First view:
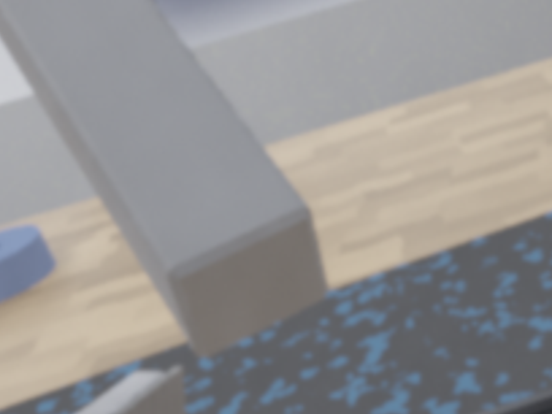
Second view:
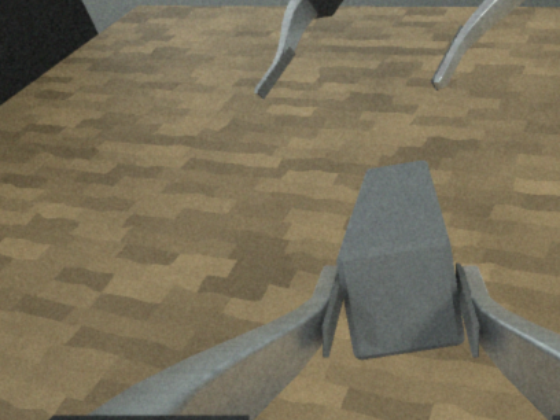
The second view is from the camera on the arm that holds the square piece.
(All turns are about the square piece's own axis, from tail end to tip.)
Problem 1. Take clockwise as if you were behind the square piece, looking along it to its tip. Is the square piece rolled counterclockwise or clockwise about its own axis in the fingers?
counterclockwise
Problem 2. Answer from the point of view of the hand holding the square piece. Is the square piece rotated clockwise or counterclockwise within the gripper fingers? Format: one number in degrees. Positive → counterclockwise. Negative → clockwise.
9
